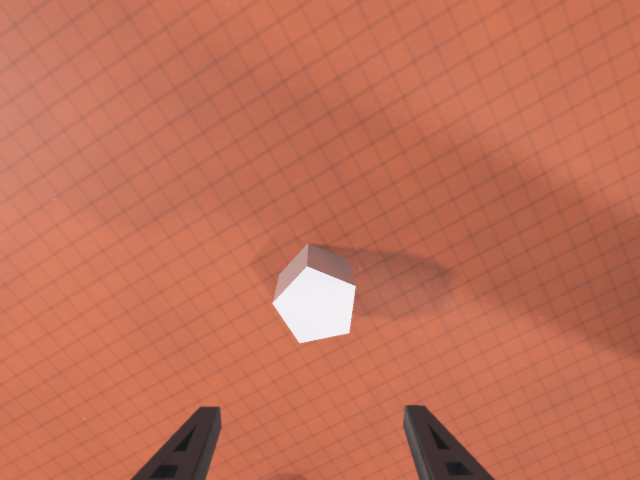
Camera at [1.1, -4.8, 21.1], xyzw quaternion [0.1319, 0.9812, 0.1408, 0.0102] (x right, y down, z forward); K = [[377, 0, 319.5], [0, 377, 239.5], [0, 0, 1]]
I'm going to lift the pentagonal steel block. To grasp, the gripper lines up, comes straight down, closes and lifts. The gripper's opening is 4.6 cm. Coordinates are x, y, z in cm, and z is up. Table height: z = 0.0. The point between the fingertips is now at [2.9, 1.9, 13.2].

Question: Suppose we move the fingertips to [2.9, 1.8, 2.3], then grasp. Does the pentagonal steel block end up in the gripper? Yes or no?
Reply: No

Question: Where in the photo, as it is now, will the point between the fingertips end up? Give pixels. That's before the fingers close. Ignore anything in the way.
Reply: [313, 263]
